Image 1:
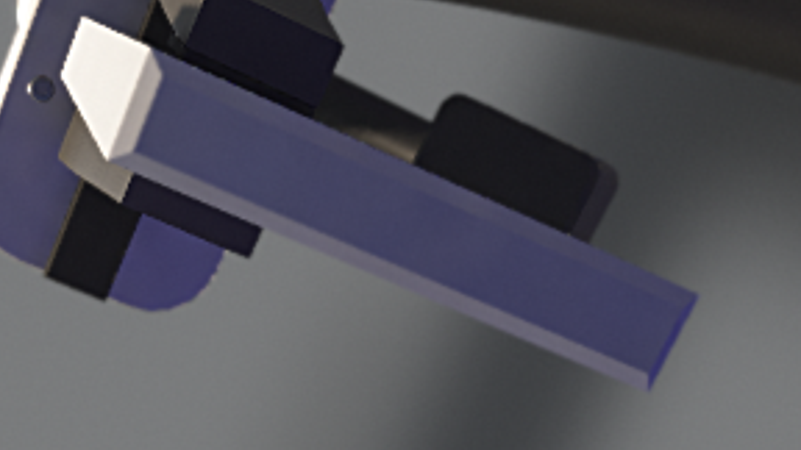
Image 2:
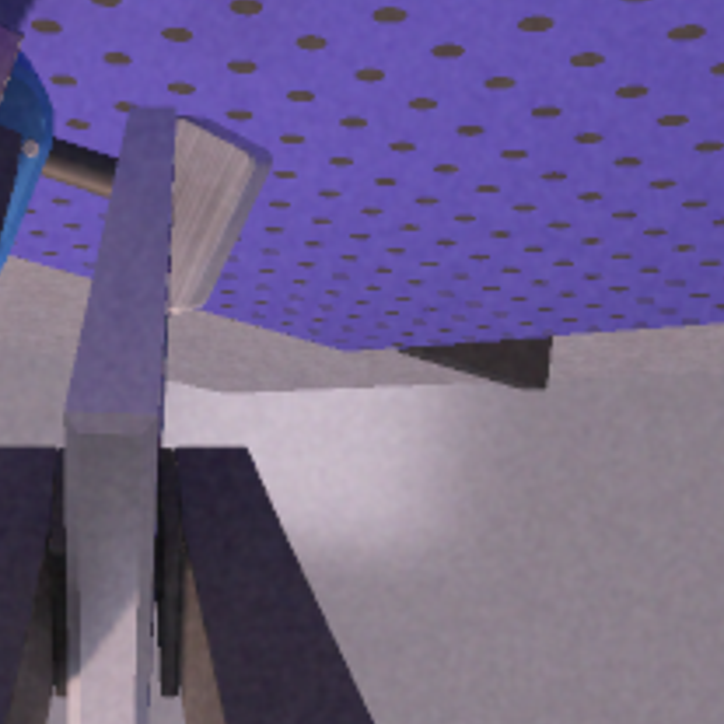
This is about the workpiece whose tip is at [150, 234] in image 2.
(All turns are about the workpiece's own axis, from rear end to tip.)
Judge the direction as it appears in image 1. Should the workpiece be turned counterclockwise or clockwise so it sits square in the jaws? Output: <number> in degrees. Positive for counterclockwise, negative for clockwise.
-1
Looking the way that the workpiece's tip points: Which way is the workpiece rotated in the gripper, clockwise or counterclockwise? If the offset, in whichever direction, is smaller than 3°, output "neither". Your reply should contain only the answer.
neither
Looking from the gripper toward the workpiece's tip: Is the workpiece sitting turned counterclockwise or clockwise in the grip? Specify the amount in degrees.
Clockwise, 1°
